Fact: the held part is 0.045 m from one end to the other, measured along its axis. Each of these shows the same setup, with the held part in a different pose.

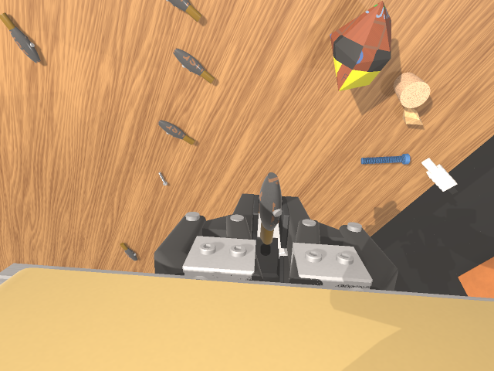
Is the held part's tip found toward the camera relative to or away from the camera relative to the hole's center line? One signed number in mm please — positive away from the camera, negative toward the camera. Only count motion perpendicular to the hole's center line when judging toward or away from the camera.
0.1
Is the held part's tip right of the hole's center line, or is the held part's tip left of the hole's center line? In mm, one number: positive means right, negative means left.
0.1
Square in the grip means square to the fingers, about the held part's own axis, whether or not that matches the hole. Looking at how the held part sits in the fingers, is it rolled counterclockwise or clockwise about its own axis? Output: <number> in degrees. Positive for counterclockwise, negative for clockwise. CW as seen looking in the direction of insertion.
28.8
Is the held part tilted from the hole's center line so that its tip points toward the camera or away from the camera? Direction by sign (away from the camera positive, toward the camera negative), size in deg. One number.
3.1
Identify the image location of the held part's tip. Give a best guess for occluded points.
(266, 238)
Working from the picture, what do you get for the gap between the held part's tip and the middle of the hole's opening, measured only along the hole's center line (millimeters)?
9.7

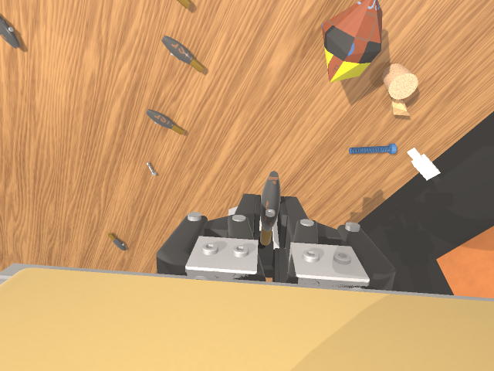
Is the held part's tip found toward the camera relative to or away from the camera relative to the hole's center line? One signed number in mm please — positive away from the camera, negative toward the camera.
-4.0
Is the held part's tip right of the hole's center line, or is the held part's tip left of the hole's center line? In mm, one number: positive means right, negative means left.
2.0
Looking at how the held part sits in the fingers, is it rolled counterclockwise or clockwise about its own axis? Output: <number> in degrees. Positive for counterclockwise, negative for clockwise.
0.0
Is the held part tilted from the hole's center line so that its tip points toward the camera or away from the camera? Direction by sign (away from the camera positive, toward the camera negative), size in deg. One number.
-0.8
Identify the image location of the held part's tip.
(265, 239)
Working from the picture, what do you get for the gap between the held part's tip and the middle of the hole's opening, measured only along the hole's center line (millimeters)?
10.0

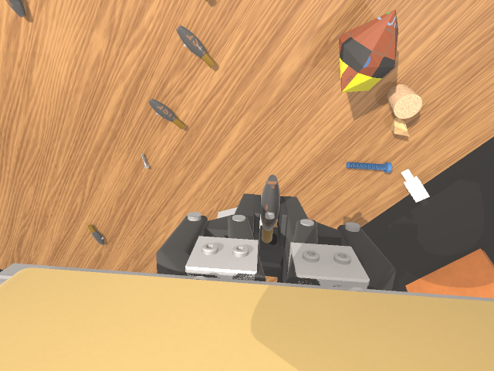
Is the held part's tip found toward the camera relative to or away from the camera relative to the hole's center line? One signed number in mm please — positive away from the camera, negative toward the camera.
-2.2
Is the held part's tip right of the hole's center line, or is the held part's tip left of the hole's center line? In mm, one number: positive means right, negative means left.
-2.8
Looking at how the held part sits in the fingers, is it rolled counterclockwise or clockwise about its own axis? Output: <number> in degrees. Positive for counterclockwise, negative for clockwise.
-0.2
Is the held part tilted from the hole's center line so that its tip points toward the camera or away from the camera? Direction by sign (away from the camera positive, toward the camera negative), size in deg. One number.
8.1
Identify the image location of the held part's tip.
(266, 236)
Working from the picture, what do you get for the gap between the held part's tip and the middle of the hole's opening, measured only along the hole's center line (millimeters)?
3.0

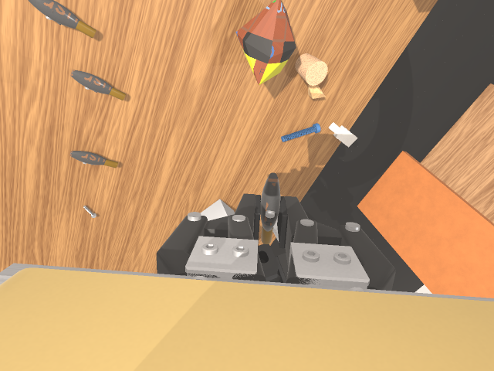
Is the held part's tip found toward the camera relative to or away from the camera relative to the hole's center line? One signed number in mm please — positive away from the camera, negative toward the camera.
-1.1
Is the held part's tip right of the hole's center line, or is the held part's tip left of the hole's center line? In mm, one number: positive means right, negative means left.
0.6
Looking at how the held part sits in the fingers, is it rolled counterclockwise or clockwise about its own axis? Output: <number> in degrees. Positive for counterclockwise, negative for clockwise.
0.0
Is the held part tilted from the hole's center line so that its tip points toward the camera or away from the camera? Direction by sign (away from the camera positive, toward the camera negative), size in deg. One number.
0.4
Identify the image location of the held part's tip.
(266, 238)
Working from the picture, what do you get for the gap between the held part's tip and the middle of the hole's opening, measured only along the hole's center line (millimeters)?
21.7

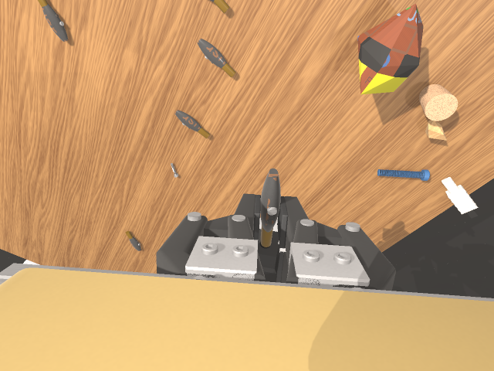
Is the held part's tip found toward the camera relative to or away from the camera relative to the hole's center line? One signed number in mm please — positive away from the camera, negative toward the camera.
0.0
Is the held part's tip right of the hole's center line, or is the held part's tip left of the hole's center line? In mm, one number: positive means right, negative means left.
0.0
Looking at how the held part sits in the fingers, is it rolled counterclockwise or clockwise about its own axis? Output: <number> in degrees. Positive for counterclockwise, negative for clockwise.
6.2
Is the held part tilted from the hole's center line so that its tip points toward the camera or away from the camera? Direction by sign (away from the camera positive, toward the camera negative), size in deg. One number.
-0.3
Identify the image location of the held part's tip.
(265, 241)
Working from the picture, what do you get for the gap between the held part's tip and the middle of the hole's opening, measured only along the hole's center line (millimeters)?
0.6

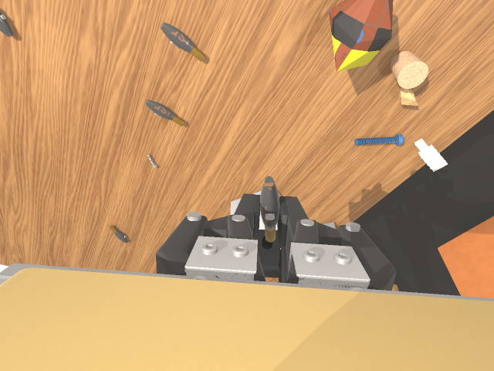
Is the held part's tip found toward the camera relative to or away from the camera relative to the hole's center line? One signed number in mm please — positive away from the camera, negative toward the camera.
1.7
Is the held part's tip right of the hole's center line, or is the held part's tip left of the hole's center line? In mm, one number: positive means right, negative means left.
1.3
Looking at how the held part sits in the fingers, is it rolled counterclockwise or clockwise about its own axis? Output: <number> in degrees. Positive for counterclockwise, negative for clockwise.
2.0
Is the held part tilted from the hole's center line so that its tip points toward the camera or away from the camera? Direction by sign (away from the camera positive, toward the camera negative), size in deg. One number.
4.0
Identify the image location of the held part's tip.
(270, 235)
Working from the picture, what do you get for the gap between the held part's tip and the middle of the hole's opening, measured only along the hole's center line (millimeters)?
4.1

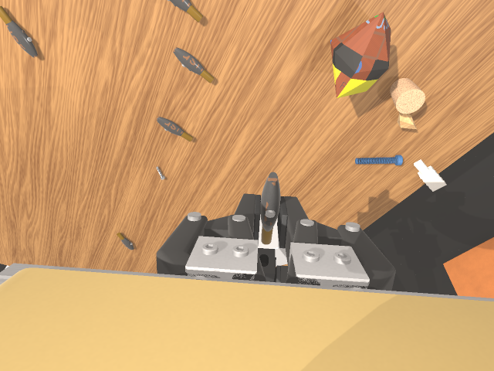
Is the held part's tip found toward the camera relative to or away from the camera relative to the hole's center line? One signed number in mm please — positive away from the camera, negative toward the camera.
0.0
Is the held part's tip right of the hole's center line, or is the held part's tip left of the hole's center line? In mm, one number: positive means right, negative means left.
0.0
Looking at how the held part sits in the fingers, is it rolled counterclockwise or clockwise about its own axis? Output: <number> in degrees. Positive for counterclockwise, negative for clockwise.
0.0
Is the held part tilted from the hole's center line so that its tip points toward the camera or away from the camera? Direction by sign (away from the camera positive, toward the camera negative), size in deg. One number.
0.0
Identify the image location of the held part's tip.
(266, 238)
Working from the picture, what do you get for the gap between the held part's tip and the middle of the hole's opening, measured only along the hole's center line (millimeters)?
22.7

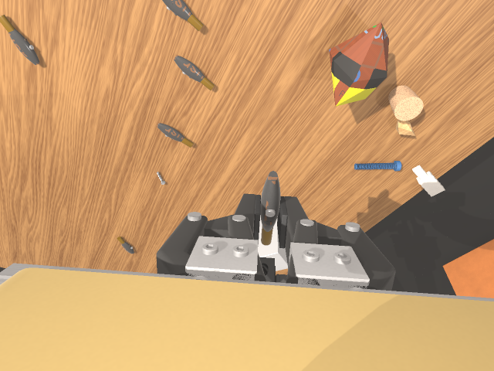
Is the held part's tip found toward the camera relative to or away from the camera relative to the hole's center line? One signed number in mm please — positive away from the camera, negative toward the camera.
2.1
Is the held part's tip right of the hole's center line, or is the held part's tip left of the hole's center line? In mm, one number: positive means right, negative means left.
-0.3
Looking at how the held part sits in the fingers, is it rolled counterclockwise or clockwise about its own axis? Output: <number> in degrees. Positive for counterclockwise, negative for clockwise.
0.0
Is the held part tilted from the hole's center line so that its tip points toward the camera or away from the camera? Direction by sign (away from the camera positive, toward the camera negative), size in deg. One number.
-1.2
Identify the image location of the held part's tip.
(266, 239)
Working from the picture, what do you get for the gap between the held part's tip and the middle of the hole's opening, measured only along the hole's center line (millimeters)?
28.4
